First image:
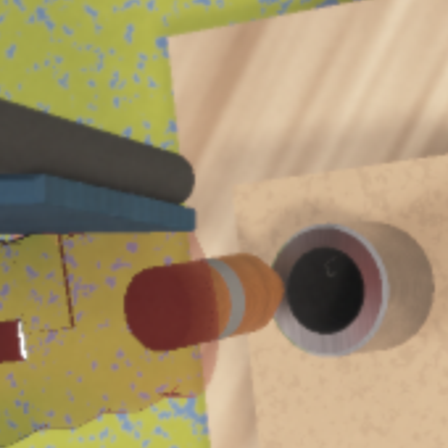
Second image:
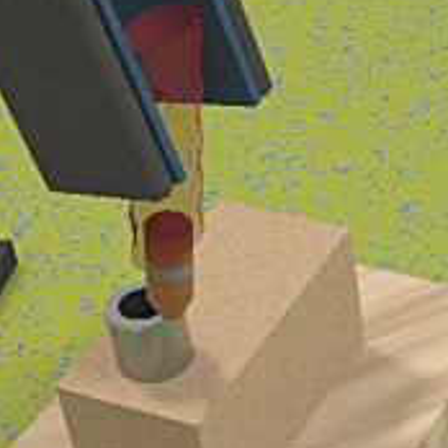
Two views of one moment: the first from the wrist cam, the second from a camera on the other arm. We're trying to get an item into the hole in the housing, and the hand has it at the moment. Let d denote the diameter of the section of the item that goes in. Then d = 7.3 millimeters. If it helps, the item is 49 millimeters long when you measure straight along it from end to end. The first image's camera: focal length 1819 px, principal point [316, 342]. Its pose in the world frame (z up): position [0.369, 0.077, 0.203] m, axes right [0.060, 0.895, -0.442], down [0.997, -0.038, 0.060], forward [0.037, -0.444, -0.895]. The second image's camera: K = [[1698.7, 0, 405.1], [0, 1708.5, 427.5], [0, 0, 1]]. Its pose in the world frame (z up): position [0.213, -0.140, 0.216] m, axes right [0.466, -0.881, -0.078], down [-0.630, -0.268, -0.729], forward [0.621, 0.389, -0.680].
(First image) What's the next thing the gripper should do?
Tilt the item's tail end 4.0 degrees up in the image and 7.2 degrees closer to the camera, pivoting on its tip. Shift the item 0.6 mm down in the image and 5.7 mm closer to the camera. Then guide it straight in.
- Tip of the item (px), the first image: [267, 288]
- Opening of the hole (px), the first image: [325, 290]
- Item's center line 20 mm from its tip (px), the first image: [131, 314]
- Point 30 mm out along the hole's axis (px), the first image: [153, 304]
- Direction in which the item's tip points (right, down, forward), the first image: [0.54, -0.13, 0.83]
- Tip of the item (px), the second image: [171, 312]
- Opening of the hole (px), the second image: [143, 303]
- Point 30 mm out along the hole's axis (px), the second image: [104, 140]
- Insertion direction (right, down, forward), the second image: [0.08, 0.73, 0.68]
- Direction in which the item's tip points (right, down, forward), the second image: [-0.07, 0.73, 0.68]
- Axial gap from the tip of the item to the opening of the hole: 0.4 mm
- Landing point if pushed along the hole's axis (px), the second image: [171, 314]
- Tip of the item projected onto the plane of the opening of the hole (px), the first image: [269, 288]
